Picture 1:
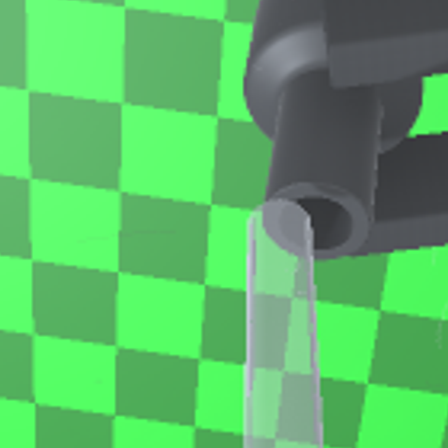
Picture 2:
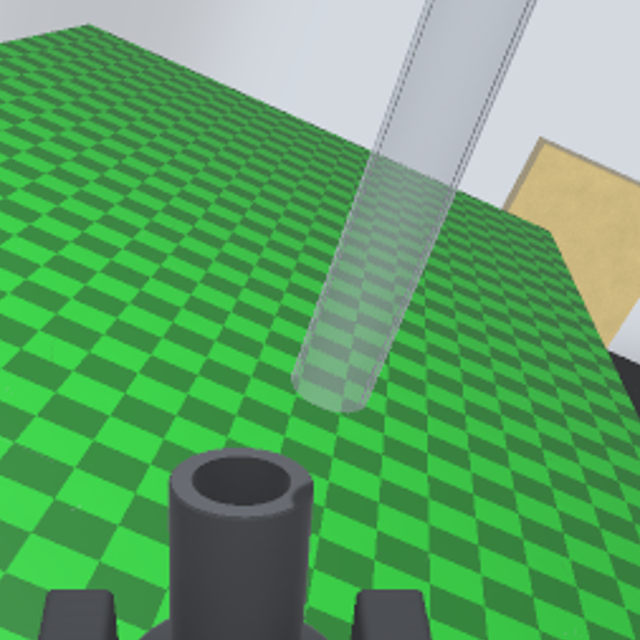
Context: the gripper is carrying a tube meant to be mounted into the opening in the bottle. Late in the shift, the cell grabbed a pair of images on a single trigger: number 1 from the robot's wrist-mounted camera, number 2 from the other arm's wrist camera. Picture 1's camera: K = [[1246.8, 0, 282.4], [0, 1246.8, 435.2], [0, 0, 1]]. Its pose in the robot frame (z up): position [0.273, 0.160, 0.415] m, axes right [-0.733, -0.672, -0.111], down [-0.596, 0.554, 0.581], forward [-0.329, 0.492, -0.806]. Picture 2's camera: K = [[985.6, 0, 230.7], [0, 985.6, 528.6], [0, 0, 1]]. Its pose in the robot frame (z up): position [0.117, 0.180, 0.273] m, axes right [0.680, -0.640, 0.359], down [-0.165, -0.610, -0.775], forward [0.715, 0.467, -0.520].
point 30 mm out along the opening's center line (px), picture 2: (247, 266)
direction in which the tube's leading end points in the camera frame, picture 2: [-0.26, 0.73, 0.63]
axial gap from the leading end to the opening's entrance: 12.1 mm
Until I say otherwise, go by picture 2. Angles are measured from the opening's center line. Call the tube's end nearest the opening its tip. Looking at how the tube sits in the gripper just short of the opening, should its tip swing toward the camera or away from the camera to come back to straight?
Its tip should swing 7° toward the camera.
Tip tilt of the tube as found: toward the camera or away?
As found, the tip is tilted 7° away from the camera.
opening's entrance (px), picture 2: (241, 480)
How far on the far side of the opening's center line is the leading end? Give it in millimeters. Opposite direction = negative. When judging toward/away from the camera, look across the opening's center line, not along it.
+5.1
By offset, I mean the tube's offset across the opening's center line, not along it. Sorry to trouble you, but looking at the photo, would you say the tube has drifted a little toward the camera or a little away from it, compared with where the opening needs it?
away
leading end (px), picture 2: (329, 388)
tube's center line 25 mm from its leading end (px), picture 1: (281, 312)
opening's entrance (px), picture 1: (316, 224)
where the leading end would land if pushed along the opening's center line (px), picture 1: (286, 177)
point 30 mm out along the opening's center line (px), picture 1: (300, 352)
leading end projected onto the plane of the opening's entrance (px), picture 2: (322, 466)
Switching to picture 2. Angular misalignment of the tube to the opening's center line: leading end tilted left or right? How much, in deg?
14 degrees left
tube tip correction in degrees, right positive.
14
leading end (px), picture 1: (279, 227)
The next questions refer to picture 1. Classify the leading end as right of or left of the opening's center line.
left
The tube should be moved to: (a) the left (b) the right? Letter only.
b
